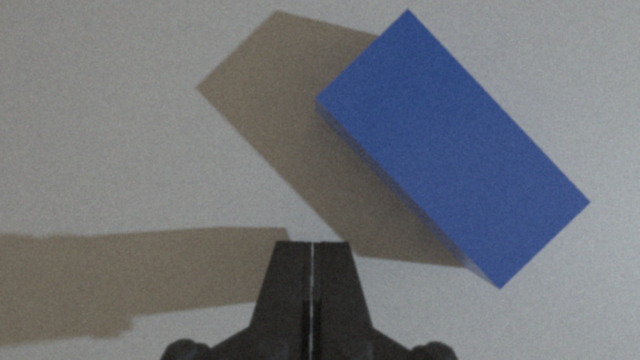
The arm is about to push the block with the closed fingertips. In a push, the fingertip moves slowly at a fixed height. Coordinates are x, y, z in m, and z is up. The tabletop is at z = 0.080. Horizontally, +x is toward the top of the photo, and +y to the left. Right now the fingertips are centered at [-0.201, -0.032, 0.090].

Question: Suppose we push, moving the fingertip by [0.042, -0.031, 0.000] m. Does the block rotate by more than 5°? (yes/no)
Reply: yes

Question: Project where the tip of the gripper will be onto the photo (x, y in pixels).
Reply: [417, 132]

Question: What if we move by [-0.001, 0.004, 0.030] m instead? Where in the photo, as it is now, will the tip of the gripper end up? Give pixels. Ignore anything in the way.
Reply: [291, 309]

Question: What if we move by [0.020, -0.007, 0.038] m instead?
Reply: [344, 222]
